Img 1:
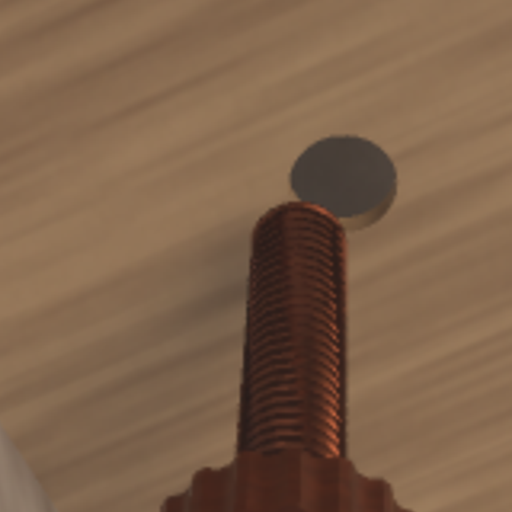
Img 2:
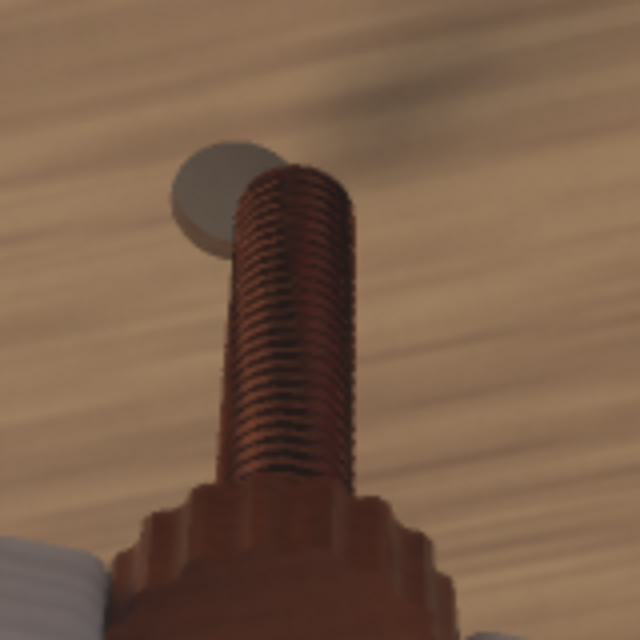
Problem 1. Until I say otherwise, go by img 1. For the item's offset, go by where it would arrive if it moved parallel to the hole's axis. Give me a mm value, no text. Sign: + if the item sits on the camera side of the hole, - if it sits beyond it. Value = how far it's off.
-1.7
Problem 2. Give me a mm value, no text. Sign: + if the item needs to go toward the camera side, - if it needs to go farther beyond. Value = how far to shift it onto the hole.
1.7
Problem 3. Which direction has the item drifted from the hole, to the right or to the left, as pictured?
It has drifted to the left.
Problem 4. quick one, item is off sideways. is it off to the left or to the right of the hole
to the left
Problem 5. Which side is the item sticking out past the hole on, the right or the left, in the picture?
left
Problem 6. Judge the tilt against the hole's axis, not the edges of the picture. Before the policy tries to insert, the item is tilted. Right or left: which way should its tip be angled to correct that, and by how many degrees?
Left, 3 degrees
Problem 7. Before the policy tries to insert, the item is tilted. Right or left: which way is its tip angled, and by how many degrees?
Right, 3 degrees
